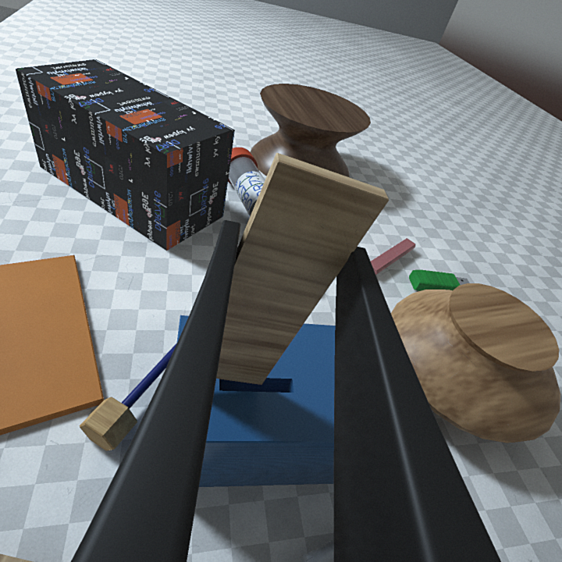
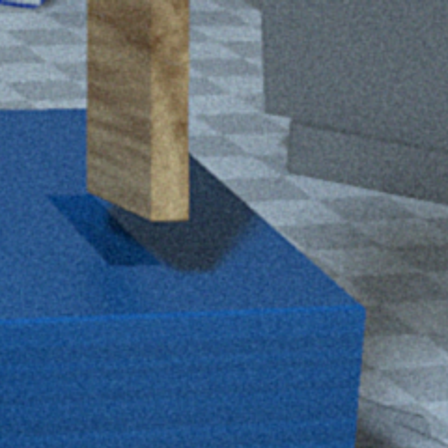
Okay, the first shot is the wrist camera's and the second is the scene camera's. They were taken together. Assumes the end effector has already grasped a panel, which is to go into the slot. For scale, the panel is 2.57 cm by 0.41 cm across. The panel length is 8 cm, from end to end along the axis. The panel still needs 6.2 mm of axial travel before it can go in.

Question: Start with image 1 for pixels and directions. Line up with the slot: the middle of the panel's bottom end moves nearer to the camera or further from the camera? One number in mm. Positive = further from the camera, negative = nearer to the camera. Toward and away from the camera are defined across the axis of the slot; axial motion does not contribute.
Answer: 3
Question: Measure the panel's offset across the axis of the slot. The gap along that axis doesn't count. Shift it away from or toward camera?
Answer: Away
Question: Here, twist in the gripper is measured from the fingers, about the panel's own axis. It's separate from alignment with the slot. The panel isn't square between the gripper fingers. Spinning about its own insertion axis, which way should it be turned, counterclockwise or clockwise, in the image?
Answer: clockwise
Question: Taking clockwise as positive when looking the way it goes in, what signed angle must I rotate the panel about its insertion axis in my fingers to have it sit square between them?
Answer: 6°
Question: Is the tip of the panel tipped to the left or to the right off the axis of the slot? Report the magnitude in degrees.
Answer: left, 9°
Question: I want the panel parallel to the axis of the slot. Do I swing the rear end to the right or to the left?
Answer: left
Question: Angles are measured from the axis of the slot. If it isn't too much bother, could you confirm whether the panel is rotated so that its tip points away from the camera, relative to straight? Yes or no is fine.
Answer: No
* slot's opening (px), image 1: (257, 384)
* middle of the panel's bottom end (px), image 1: (226, 374)
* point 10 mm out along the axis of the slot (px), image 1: (261, 369)
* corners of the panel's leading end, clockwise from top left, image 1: (189, 364), (260, 374), (261, 385), (188, 374)
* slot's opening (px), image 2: (100, 228)
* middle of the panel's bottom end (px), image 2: (135, 206)
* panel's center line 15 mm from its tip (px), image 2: (136, 68)
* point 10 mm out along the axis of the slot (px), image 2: (105, 143)
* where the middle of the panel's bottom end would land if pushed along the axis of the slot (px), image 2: (132, 260)
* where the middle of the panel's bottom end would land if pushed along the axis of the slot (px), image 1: (224, 383)
